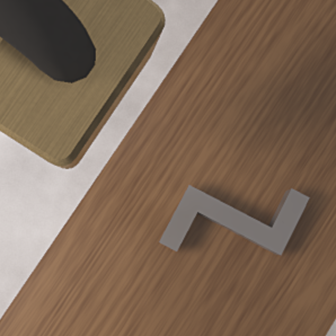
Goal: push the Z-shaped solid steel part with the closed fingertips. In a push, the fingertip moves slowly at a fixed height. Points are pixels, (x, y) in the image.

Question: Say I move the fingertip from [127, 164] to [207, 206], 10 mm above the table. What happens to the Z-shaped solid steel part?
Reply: It slides along with almost no turn.
